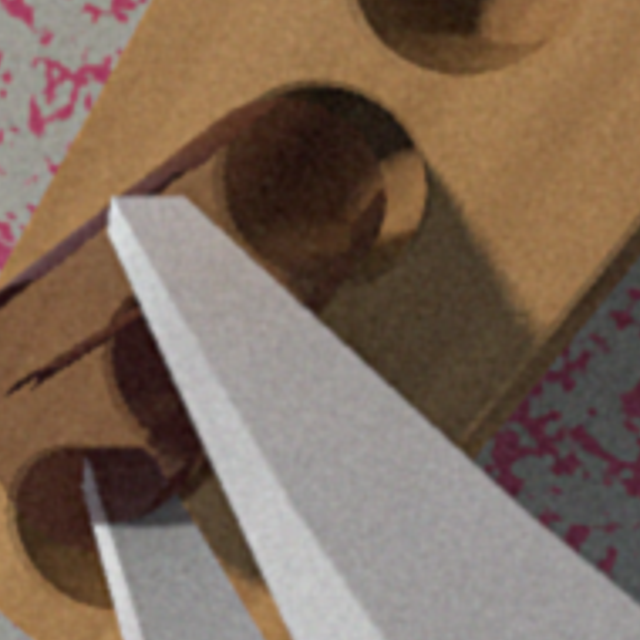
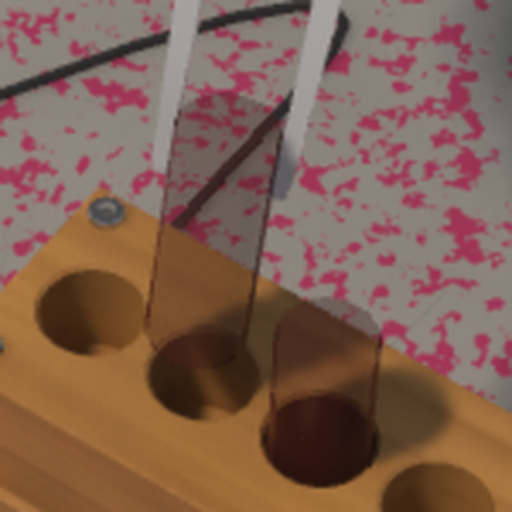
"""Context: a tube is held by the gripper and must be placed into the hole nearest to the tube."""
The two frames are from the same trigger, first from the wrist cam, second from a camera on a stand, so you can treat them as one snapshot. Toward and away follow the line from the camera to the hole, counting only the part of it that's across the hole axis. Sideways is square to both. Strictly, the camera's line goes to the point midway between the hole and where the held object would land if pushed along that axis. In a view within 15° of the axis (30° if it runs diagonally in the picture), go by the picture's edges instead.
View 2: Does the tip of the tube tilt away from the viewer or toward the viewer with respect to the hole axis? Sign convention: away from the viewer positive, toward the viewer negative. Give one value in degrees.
-3
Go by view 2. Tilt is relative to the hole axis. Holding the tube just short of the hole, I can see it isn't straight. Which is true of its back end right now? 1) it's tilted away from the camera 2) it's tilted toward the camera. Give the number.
1
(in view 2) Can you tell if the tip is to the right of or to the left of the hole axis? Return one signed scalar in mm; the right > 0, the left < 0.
-1.8
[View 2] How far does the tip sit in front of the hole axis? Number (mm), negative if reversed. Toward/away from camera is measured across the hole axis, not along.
-0.6
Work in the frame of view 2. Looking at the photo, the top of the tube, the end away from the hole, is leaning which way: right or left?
right
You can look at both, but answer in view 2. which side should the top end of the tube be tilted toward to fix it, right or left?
left
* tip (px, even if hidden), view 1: (285, 191)
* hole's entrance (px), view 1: (317, 186)
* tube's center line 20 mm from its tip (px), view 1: (214, 262)
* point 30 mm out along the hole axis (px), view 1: (196, 261)
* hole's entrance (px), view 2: (204, 373)
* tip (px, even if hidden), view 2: (195, 332)
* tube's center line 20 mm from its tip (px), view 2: (208, 254)
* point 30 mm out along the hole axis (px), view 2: (209, 263)
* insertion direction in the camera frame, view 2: [-0.01, 0.69, 0.73]
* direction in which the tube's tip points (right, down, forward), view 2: [-0.09, 0.72, 0.69]
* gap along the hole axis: 10.5 mm
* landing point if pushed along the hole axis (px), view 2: (194, 370)
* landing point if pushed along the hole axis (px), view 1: (323, 168)
